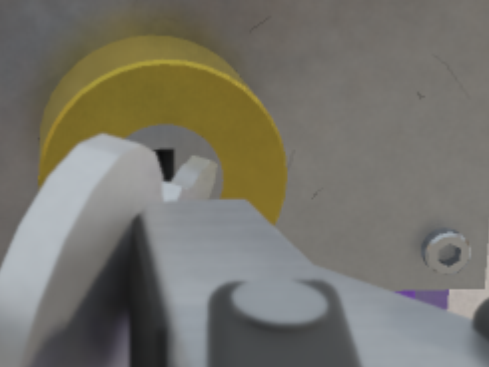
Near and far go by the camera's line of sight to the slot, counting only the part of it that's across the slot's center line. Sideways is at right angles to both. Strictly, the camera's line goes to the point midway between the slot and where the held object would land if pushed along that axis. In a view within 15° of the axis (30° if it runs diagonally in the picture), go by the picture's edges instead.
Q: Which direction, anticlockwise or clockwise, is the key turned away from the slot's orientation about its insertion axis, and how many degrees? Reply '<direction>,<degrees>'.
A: clockwise,9
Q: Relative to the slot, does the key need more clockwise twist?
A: No.
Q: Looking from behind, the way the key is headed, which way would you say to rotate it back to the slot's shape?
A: Counterclockwise.
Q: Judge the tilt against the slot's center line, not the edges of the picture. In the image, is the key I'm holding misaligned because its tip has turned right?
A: Yes
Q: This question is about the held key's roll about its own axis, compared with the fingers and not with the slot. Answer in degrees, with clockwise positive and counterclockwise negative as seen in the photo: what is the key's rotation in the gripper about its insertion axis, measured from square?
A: +8°
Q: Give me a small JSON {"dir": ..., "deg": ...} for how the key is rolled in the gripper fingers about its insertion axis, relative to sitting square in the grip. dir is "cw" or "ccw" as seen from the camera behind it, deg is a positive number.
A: {"dir": "cw", "deg": 8}
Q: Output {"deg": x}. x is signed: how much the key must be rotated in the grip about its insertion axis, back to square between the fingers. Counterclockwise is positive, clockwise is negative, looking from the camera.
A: {"deg": 8}
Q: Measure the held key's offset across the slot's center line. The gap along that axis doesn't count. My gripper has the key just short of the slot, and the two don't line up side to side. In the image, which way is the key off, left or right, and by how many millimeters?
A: Right, 5 mm
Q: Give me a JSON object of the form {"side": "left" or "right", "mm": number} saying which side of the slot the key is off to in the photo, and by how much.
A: {"side": "right", "mm": 5}
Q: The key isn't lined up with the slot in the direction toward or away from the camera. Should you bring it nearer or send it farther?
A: Farther
